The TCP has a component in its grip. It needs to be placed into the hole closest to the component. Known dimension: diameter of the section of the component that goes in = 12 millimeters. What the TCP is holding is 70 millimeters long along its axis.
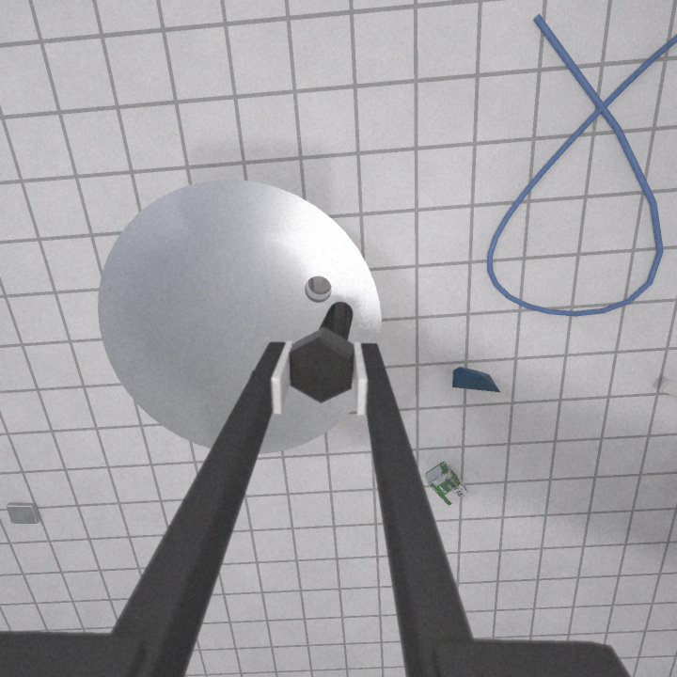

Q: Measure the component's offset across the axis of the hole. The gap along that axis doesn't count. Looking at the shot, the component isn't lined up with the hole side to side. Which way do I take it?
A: Left
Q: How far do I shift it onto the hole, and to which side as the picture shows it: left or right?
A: 11.1 mm to the left
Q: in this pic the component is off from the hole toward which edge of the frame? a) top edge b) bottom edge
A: b
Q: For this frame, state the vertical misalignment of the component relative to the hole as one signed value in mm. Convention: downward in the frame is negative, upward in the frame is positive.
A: -8.9 mm
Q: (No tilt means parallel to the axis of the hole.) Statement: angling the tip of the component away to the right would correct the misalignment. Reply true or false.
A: false
